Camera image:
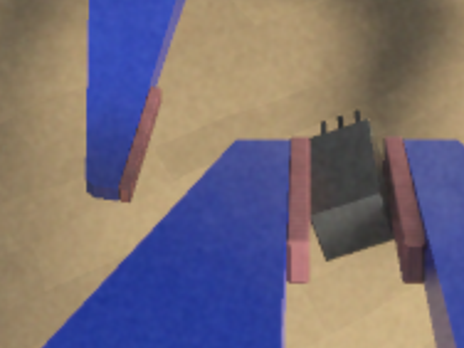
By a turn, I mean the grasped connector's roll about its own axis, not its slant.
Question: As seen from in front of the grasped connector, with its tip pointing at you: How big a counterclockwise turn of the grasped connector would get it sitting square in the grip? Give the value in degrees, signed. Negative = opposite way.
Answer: 19

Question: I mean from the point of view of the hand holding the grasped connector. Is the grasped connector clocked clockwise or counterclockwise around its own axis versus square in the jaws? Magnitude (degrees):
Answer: Counterclockwise, 19 degrees

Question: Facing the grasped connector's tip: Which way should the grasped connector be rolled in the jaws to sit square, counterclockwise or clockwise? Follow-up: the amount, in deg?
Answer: Counterclockwise, 19 degrees
